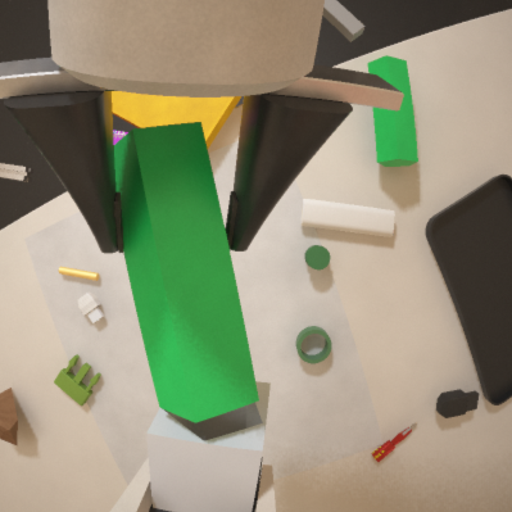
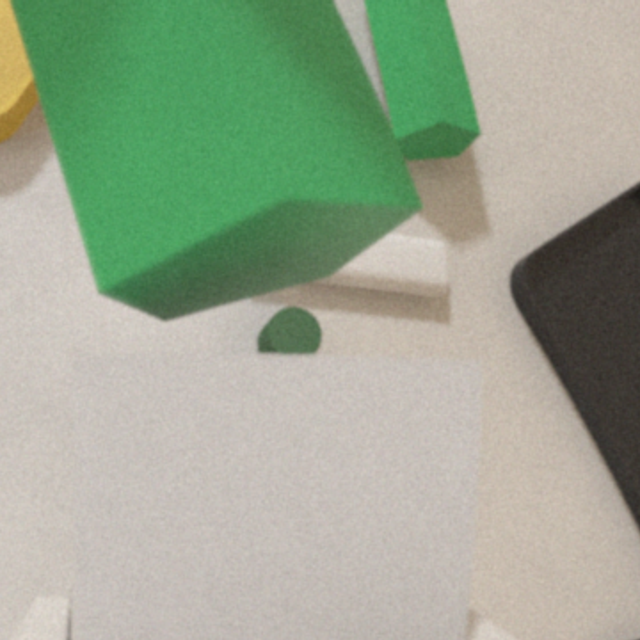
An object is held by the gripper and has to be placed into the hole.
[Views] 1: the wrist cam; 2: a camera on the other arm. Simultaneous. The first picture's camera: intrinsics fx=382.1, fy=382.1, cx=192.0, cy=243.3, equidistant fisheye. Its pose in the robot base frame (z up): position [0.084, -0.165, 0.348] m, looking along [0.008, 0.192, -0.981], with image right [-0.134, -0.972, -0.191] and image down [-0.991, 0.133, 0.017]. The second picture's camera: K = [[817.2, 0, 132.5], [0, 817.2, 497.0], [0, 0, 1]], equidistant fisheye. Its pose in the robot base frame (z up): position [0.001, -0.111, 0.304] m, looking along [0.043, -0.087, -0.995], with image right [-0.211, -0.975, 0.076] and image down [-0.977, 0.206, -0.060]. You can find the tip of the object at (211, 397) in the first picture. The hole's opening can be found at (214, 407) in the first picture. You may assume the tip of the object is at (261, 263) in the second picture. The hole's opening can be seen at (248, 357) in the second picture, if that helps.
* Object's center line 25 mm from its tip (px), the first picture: (198, 334)
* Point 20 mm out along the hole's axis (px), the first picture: (216, 366)
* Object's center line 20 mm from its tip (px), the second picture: (208, 115)
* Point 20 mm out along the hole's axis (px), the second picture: (247, 200)
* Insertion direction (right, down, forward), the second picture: [0.00, 0.99, 0.16]
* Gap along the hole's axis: 11 mm
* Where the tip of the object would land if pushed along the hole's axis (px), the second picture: (261, 356)
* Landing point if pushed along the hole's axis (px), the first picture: (210, 419)

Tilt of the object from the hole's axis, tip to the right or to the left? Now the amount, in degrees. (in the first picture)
14° right

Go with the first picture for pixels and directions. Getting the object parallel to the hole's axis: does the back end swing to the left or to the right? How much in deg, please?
14° right

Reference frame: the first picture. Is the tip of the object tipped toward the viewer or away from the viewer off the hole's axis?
Toward

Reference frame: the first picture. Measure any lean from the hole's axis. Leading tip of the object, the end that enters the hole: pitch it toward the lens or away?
Away

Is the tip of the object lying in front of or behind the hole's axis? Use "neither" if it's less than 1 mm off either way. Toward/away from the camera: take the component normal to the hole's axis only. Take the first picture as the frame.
In front

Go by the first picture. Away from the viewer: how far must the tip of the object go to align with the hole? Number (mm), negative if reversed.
8

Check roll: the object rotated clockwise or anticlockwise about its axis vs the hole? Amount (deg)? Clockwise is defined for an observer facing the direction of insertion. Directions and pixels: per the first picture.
4° clockwise

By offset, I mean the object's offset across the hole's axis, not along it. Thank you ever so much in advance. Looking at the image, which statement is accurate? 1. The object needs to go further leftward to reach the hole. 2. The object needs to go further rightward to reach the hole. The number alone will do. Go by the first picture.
2

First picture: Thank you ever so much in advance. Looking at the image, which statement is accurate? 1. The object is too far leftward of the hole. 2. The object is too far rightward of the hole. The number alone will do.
1
